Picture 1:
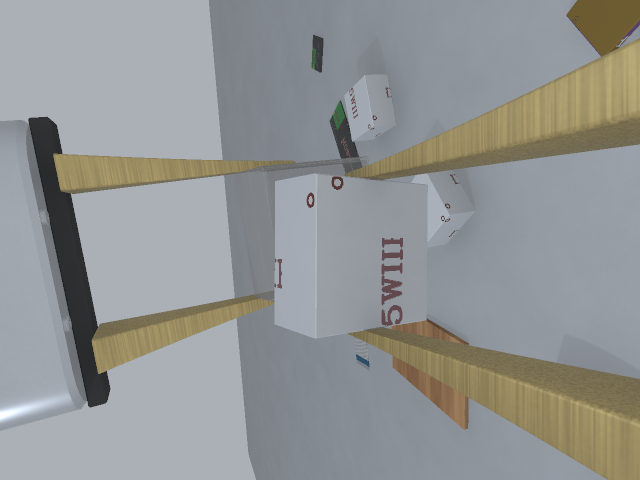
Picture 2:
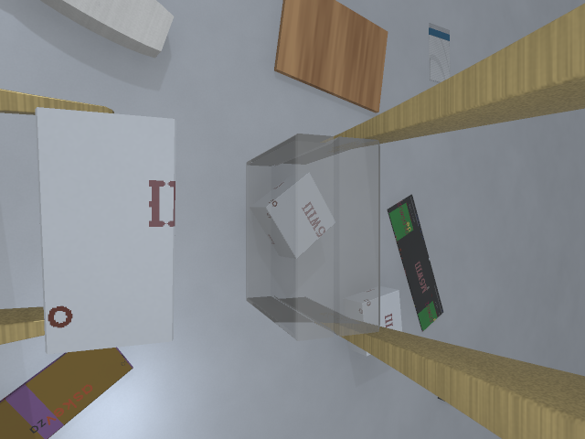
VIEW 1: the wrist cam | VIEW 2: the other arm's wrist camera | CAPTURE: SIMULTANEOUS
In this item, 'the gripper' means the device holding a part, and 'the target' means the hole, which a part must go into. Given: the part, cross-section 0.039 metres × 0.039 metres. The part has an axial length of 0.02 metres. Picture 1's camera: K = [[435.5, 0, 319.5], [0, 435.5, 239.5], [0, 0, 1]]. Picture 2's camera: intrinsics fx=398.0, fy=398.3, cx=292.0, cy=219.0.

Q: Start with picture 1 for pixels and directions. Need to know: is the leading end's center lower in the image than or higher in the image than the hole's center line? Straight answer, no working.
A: Lower
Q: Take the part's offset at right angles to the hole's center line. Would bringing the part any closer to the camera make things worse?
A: Yes
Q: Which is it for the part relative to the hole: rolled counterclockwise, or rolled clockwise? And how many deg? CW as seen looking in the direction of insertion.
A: 10 degrees clockwise
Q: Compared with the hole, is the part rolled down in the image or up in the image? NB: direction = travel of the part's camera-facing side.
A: Up
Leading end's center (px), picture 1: [331, 251]
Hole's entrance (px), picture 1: [329, 225]
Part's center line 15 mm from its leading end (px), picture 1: [364, 253]
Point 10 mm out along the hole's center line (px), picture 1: [345, 225]
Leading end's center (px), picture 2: [168, 216]
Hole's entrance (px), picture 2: [266, 233]
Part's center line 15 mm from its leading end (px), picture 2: [91, 216]
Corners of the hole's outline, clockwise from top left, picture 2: [247, 165], [294, 140], [294, 333], [247, 297]
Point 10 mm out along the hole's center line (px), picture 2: [232, 234]
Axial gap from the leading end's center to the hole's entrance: 28 mm
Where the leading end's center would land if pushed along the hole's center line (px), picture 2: [291, 216]
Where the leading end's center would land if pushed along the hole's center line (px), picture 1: [283, 248]
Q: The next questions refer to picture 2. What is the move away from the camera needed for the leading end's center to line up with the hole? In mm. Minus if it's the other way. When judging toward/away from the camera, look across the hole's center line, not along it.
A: 21
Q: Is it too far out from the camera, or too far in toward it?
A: Too far in toward the camera, 21 mm.
